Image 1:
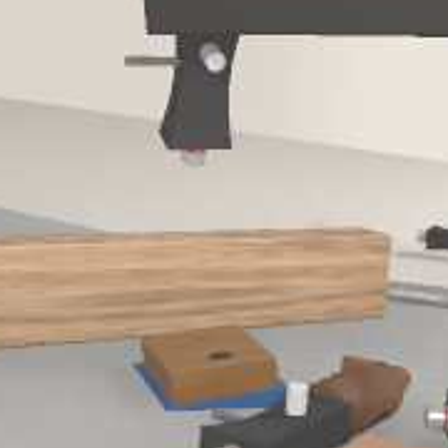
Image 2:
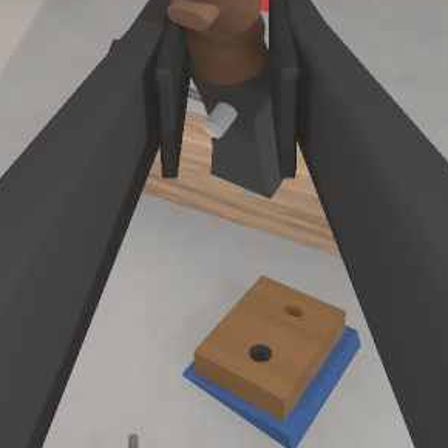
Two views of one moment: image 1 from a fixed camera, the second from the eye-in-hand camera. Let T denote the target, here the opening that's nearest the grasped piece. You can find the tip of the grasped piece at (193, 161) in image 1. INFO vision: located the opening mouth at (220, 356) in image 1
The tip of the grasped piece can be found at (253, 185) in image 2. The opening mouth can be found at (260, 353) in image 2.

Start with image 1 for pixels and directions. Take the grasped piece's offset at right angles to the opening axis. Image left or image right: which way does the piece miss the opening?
Image left

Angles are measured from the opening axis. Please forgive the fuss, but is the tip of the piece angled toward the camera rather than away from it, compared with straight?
No

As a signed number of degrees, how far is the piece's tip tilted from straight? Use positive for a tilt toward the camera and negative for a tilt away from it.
-19°

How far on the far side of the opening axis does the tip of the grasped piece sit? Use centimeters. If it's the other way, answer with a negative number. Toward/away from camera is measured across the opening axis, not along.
0.1

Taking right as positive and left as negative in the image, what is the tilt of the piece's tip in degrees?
-9°

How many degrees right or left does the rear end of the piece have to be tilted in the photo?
9° left.

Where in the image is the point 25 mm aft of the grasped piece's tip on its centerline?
(203, 59)

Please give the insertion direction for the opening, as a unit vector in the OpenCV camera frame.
[0.05, 0.98, 0.21]

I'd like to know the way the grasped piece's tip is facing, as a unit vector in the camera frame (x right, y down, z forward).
[-0.15, 0.86, 0.49]

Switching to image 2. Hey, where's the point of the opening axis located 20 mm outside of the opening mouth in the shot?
(260, 288)

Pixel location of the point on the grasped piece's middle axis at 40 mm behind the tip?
(228, 51)

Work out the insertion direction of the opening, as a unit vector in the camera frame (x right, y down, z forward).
[0.05, 0.91, 0.40]

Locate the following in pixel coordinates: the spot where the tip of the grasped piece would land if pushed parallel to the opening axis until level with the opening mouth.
(253, 345)

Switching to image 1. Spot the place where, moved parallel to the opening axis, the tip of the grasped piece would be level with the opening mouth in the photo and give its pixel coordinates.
(208, 356)
